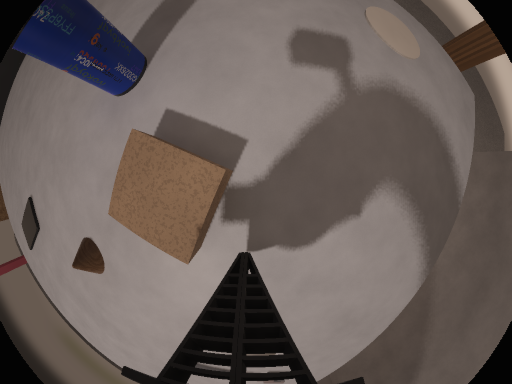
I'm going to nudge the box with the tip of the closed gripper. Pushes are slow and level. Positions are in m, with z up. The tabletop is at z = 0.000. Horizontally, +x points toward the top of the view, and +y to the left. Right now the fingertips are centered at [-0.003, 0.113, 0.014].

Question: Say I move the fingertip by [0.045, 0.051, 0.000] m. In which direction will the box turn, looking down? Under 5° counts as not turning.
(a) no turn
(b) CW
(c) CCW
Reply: a
